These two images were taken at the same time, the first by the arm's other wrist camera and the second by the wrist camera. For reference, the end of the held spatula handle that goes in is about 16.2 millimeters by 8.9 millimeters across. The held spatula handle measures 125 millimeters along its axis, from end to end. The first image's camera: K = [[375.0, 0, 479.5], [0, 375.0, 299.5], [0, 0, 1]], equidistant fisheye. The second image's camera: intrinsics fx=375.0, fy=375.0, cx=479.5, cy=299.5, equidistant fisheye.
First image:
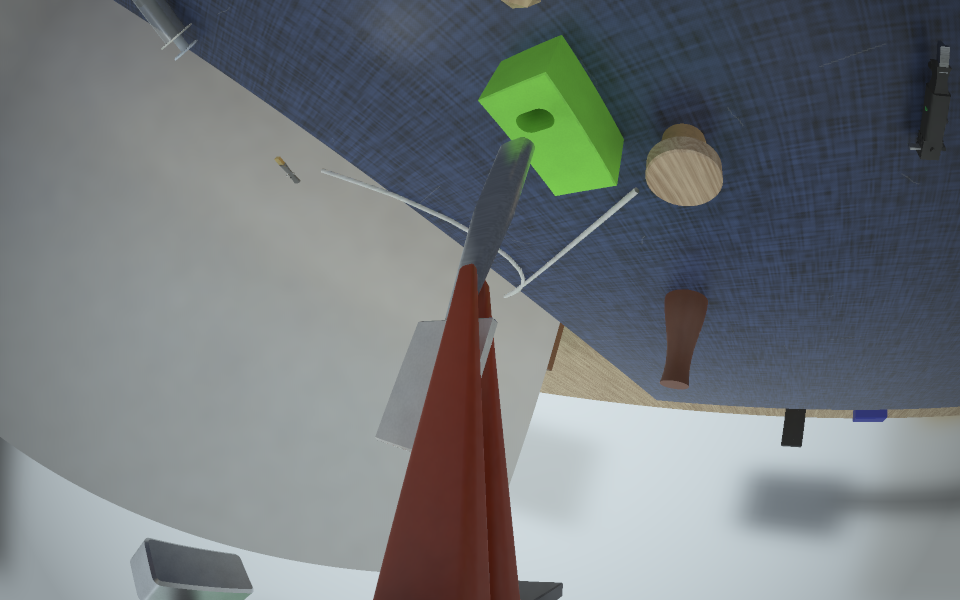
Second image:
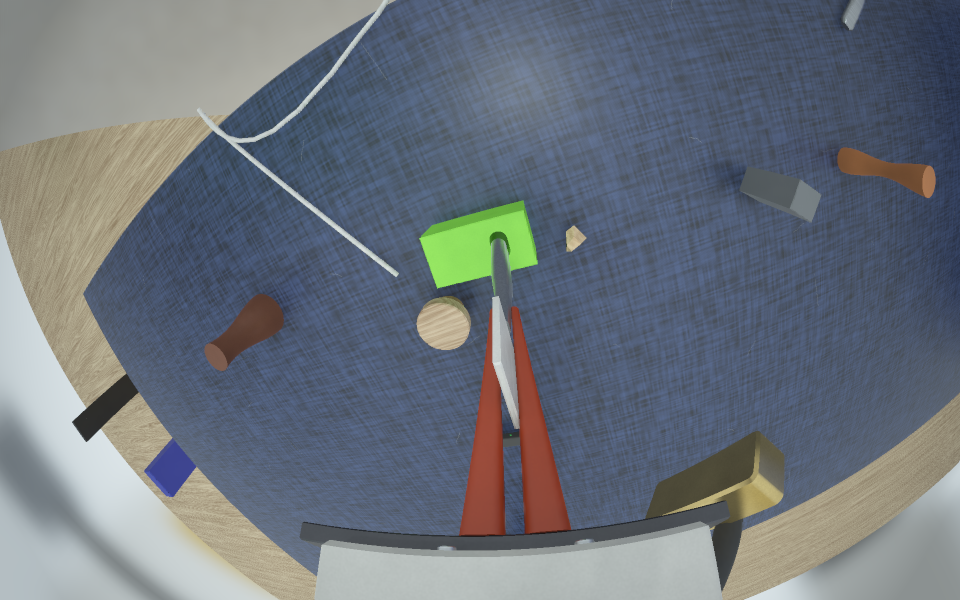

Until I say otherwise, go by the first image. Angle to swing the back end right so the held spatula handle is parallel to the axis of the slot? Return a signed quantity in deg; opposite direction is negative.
-1

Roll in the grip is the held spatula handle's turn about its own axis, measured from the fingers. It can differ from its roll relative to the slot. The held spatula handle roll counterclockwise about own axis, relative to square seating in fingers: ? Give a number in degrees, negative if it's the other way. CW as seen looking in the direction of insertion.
11

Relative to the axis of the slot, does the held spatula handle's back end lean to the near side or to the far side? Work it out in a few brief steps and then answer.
If it were straight, the held spatula handle would be seen about 46° from end-on
It's seen about 39° from end-on
Its back end leans 46 - 39 = 7° to the near side, so its leading end points to the far side
Answer: near side

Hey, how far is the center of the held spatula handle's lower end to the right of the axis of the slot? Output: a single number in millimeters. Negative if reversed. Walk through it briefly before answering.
Leading end at [519, 143], slot at [534, 121]
Gap along the axis ≈ 16.5 mm
Pushed straight in, it lands at [528, 120]
Its miss has a component of 6.2 px left
Scale that way ≈ 2.24 px/mm
Offset = 6.2 / 2.24 = 2.8 mm
Answer: -2.8
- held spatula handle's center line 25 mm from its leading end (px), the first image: [504, 182]
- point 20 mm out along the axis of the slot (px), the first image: [523, 150]
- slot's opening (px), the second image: [499, 245]
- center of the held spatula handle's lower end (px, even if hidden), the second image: [499, 248]
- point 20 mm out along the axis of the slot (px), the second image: [498, 254]
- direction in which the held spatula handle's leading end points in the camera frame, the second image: [0.02, -0.49, 0.87]
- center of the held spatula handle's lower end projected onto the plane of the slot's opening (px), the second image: [501, 241]
